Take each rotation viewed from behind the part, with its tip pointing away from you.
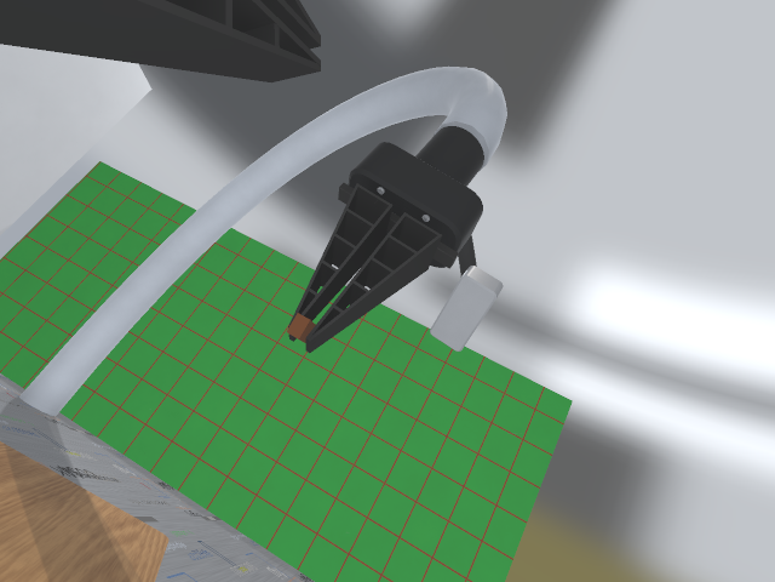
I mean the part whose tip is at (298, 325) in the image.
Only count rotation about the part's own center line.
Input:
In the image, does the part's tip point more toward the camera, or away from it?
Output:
toward
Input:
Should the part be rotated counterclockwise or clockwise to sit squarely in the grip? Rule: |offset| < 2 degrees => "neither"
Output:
counterclockwise
